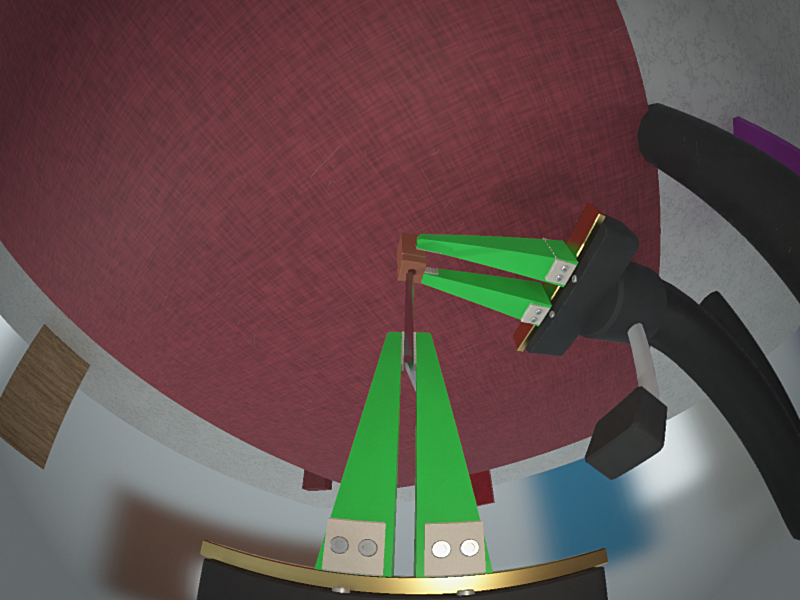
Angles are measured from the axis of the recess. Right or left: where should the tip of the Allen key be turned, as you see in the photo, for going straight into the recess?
left
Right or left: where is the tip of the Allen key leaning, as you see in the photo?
right
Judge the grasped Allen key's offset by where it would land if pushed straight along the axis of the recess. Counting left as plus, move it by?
-1.5 mm
